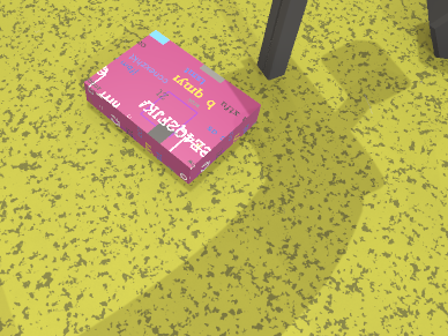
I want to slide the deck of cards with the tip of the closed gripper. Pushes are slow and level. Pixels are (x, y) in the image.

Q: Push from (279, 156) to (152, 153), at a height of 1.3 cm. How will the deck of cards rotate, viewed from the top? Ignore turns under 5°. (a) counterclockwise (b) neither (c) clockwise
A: c
